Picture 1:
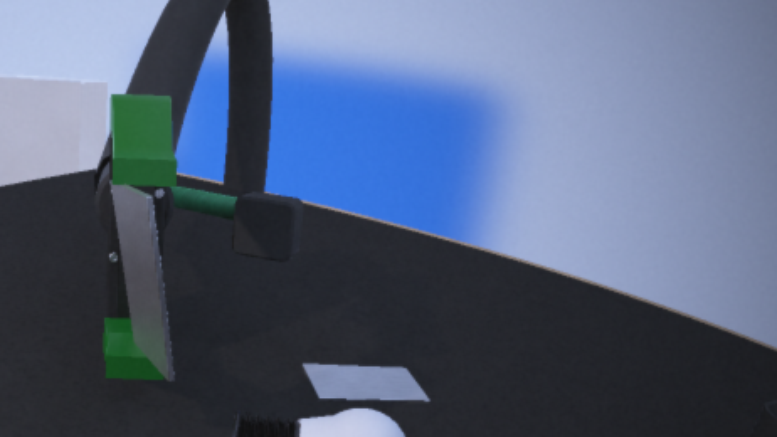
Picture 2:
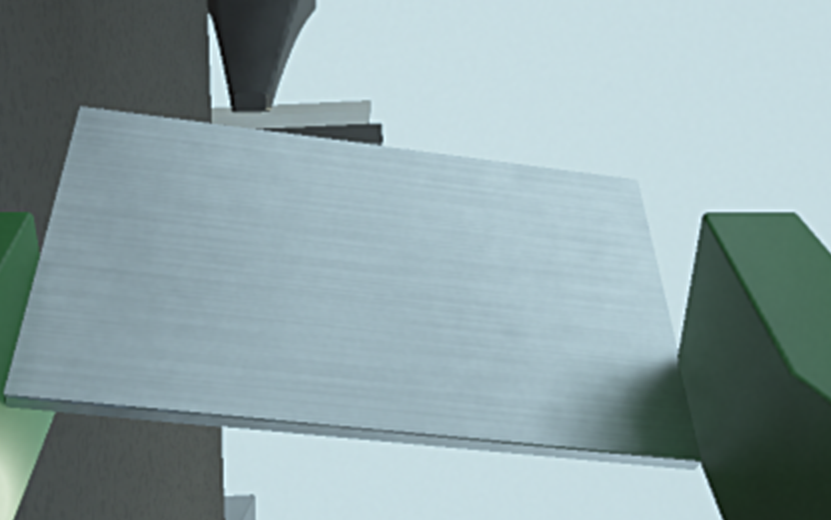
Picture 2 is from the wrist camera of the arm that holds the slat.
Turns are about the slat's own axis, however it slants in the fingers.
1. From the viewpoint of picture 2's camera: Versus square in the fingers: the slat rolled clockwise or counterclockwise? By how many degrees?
clockwise, 11 deg
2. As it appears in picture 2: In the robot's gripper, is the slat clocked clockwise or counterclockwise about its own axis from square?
clockwise
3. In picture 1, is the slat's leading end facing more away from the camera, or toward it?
toward
